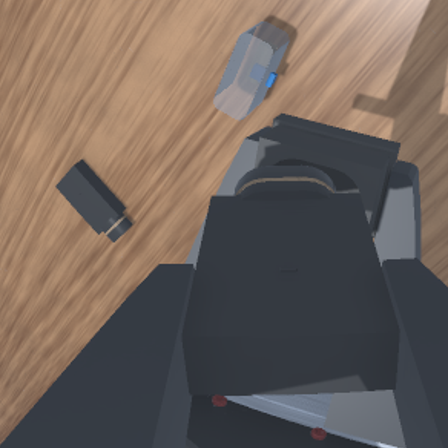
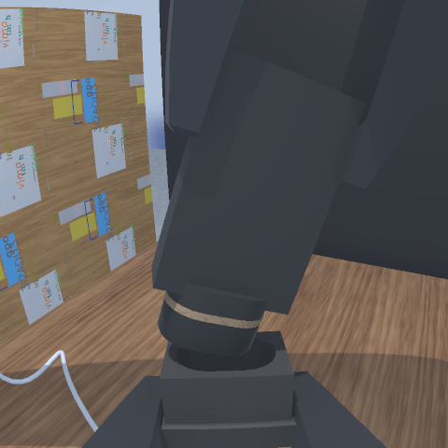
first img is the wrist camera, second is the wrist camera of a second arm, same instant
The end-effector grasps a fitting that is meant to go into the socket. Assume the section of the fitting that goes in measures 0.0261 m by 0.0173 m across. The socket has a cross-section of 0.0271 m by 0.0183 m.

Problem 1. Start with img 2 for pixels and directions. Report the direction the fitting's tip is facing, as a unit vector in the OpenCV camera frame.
[-0.31, 0.91, 0.27]
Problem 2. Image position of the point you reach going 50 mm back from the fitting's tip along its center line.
[265, 152]
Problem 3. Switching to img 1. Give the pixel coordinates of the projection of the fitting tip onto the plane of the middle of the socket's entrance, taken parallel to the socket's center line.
[290, 189]
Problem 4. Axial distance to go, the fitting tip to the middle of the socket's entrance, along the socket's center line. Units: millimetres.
5 mm
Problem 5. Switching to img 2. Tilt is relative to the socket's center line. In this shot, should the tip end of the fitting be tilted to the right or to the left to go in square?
It should be tilted to the right.
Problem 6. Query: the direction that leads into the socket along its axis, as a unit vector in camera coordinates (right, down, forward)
[0.01, 0.96, 0.27]
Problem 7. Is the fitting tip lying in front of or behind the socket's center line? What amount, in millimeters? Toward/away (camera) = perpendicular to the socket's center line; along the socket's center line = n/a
behind, 1 mm
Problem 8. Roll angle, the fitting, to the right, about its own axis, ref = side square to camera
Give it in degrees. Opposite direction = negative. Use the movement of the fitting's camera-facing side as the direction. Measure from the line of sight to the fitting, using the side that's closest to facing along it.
18
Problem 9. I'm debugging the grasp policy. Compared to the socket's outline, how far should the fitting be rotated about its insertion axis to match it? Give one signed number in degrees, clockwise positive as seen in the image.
11°
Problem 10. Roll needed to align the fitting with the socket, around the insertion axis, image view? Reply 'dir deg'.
cw 11
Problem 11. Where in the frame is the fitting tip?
[204, 336]
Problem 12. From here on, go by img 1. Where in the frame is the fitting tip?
[285, 195]
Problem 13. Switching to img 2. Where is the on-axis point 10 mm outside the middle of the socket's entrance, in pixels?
[225, 319]
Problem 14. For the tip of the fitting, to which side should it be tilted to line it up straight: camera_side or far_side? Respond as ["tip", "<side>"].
["tip", "camera_side"]
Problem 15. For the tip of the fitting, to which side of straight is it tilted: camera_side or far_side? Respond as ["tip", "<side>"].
["tip", "far_side"]
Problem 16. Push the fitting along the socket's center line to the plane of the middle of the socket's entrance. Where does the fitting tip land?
[205, 352]
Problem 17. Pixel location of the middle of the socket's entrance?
[225, 353]
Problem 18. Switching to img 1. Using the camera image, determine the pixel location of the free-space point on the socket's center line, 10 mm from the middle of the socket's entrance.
[300, 209]
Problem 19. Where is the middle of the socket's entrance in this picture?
[310, 196]
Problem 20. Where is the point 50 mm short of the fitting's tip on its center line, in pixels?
[289, 303]
